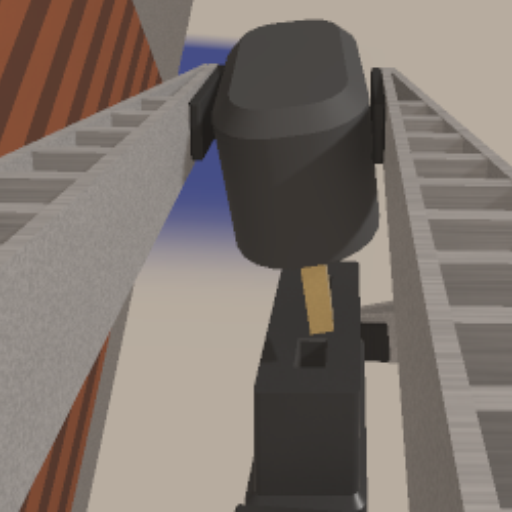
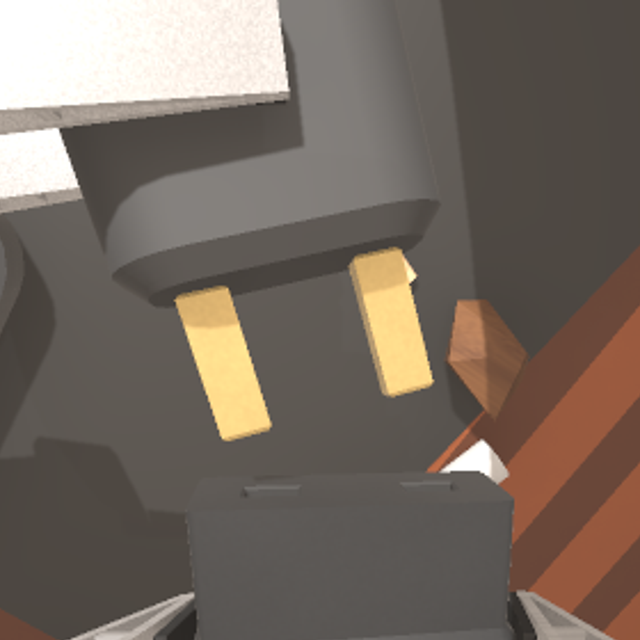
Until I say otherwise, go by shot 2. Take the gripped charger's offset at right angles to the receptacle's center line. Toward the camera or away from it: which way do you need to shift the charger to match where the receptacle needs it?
Away
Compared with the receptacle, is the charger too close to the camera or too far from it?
Too close
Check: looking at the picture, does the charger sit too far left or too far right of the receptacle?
Too far left
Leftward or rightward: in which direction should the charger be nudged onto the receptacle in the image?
Rightward
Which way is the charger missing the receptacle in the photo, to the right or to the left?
It's missing it to the left.
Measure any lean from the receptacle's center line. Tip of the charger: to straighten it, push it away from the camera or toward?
Away
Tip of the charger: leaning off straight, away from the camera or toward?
Toward
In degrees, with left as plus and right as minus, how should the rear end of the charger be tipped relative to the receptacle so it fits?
-14.7°
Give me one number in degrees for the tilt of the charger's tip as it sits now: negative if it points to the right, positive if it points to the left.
-14.7°
